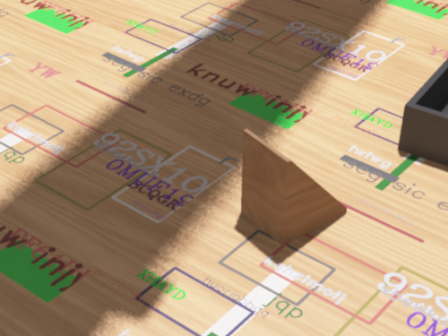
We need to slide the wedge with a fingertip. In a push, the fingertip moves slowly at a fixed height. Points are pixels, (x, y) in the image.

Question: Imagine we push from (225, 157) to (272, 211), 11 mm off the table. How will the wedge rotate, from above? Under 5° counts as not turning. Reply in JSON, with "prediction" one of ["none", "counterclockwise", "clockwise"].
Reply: {"prediction": "counterclockwise"}
